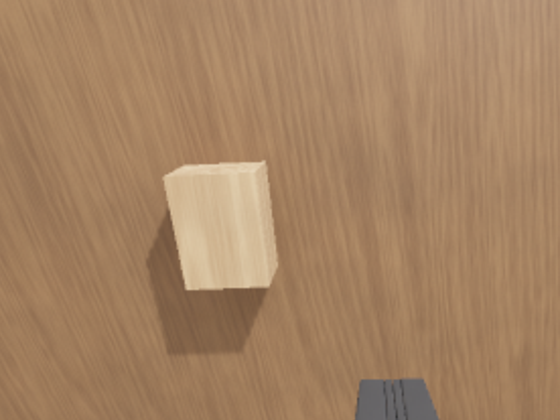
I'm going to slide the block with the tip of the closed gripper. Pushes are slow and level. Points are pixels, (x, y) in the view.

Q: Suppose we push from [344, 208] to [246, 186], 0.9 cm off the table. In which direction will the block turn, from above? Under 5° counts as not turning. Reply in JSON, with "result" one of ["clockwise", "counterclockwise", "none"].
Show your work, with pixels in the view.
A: In the view, it goes mostly left.
The center of mass is at [226, 225].
The push's line passes above the center of mass.
Pushing left, above the center of mass, turns it counterclockwise.
Answer: {"result": "counterclockwise"}
